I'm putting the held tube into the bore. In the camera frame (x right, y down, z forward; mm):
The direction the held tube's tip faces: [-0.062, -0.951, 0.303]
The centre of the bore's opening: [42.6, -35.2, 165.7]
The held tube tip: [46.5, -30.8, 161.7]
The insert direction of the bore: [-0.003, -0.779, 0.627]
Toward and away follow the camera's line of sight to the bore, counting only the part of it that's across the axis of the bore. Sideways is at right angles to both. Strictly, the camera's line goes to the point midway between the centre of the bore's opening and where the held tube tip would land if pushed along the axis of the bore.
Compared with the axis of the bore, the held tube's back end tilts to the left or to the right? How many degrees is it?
Left, 5°

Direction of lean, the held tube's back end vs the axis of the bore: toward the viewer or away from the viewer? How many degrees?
Away, 21°

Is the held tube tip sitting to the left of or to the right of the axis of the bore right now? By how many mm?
Right, 4 mm
